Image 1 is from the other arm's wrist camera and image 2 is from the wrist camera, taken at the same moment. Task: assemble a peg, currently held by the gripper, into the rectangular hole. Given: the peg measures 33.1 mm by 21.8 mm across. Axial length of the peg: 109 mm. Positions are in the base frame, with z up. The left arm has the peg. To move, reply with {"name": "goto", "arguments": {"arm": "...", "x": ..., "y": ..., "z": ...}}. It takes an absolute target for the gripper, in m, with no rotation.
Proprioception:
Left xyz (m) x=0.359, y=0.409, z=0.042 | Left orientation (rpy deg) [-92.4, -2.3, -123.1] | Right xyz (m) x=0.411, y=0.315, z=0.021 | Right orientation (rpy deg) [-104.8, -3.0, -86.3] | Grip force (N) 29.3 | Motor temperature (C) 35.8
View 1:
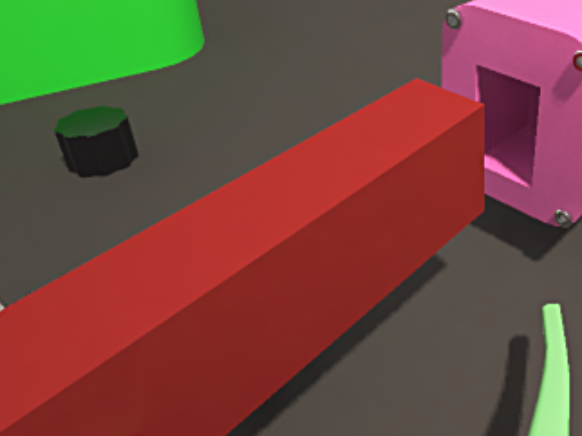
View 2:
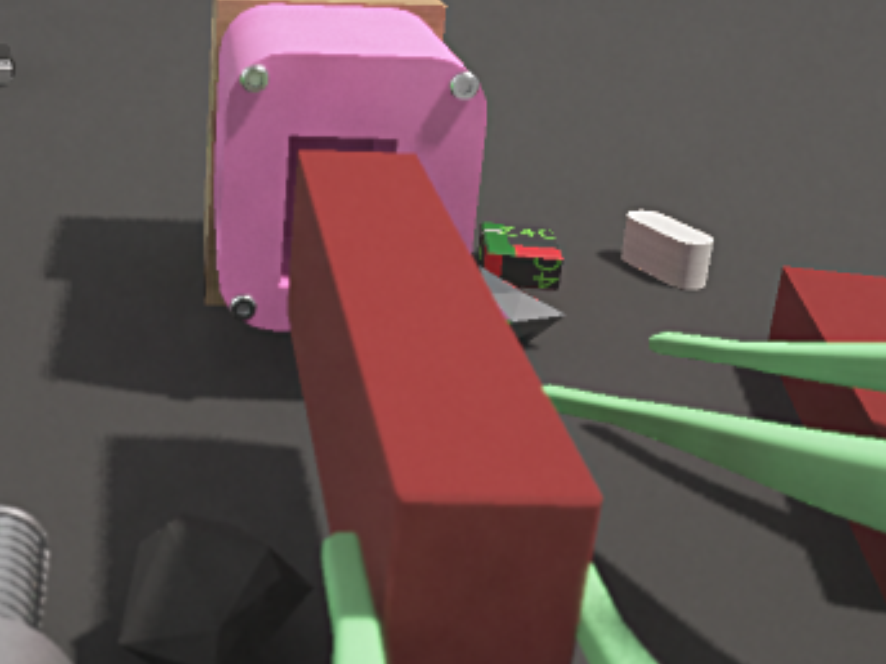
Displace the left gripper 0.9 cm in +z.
{"name": "goto", "arguments": {"arm": "left", "x": 0.359, "y": 0.409, "z": 0.051}}
